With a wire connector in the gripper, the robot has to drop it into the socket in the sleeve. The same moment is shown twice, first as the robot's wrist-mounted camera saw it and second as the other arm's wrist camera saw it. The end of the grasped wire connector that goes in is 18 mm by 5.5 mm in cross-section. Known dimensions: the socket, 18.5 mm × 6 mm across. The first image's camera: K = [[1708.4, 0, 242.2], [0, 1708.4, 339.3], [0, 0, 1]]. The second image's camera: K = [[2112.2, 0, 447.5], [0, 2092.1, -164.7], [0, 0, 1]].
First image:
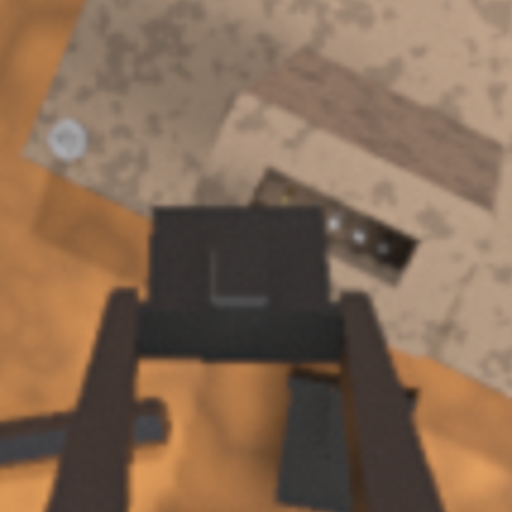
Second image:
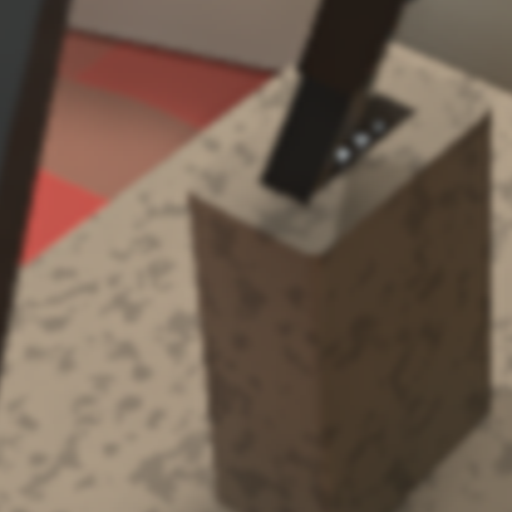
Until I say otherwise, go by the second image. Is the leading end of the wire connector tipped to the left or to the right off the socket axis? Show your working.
Leading end at [308, 154]
10 mm back along its center line: [340, 75]
If it were straight, that would be at [303, 76]
The difference has a component of 37.0 px to the right
At about 10.2 px/mm, that's 37.0 / 10.2 = 3.6 mm
Its rear end leans asin(3.6 / 10) = 21° that way, so its leading end points to the left
=> Left
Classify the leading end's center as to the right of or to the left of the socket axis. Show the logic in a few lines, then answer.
Leading end at [308, 154], socket at [343, 144]
Gap along the axis ≈ 6.0 mm
Pushed straight in, it lands at [310, 200]
Its miss has a component of 35.0 px to the left
Scale that way ≈ 9.66 px/mm
Offset = 35.0 / 9.66 = 3.6 mm
=> Left
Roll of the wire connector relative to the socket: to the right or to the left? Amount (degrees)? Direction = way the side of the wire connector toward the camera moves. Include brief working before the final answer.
Across its leading end, its midline runs from [283, 143] to [333, 166]
Matched to the socket, that would run from [288, 139] to [328, 170]
So it's rolled about 22° to the right
=> Right, 22°
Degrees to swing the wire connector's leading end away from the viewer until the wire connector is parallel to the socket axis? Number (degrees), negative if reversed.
5
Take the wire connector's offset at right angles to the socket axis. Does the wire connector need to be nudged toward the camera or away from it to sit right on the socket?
Away from it
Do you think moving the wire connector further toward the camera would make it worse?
Yes
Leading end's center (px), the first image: [236, 226]
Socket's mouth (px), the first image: [332, 227]
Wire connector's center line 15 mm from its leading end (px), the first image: [238, 305]
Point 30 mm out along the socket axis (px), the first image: [292, 294]
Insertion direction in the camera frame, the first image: [0.17, -0.27, 0.95]
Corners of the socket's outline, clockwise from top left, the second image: [263, 179], [375, 90], [418, 110], [308, 201]
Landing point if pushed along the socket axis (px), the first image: [246, 215]
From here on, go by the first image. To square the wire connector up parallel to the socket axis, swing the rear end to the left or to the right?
Left
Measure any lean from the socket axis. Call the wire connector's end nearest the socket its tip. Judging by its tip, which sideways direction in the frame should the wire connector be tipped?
Right
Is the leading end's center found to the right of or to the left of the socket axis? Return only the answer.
Left
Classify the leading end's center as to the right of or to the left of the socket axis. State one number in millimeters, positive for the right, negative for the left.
-9.4
